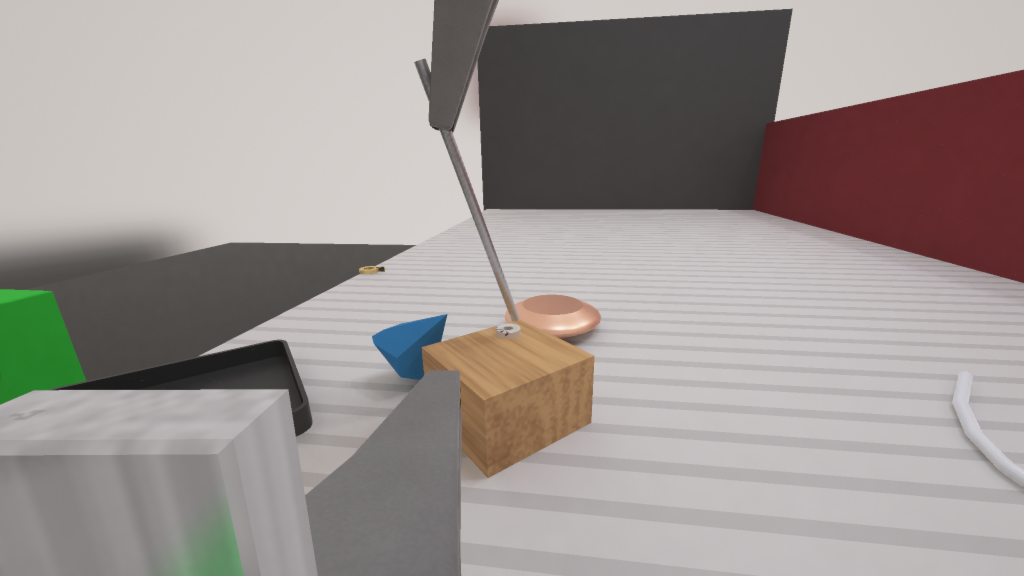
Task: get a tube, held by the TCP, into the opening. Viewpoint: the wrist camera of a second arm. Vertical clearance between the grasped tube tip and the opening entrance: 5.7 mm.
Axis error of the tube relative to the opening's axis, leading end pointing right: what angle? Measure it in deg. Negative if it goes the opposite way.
16
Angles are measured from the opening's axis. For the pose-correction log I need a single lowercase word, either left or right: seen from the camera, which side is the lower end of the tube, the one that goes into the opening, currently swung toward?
right
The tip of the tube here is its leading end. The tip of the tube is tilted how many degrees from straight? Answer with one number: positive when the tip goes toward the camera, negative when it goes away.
-13°
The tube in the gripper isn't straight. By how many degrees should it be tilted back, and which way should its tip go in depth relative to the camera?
13°, tip toward the camera
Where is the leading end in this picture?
(515,318)
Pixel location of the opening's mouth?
(508,328)
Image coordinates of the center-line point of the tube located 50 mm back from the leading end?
(487,244)
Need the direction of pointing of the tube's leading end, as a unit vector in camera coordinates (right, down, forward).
[0.28, 0.82, 0.50]
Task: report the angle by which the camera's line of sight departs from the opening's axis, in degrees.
67°
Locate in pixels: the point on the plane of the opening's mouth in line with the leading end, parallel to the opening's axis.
(515,327)
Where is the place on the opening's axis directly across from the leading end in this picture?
(507,319)
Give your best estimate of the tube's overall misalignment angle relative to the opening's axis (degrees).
21°
